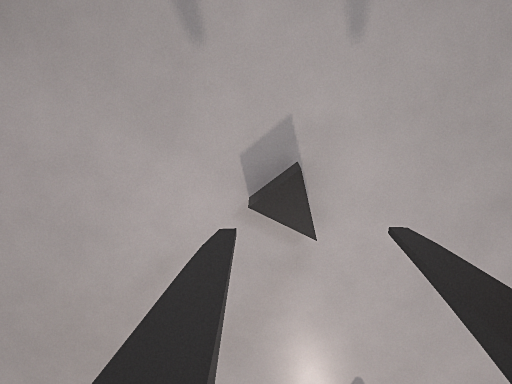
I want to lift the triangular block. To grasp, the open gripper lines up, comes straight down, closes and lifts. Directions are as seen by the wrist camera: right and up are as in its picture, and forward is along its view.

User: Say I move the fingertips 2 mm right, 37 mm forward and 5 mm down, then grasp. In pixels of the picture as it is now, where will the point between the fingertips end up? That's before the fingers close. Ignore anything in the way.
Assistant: (303, 230)

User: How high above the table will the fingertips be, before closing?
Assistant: 20 mm

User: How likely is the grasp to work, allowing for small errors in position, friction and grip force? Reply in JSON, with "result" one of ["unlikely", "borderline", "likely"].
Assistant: {"result": "unlikely"}
